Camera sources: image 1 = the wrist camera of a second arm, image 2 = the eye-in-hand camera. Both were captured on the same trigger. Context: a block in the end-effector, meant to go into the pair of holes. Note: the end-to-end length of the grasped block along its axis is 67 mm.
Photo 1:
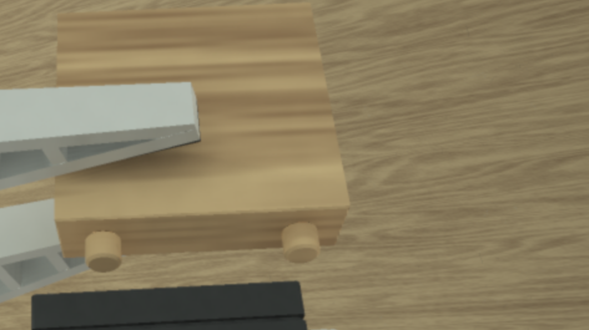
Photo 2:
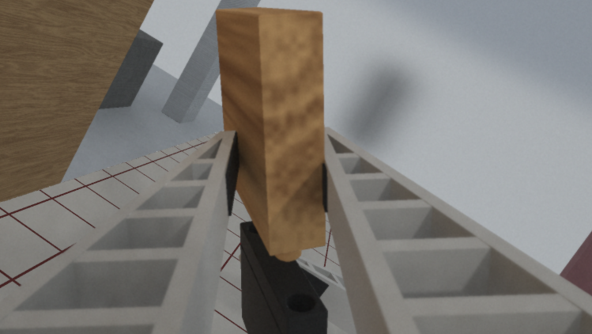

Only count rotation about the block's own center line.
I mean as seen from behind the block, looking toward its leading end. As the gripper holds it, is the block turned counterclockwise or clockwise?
counterclockwise
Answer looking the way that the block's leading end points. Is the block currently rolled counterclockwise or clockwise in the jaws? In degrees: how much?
15° counterclockwise
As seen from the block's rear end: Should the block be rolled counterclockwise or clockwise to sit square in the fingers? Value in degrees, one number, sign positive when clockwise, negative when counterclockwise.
+15
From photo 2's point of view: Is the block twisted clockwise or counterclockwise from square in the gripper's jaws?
counterclockwise
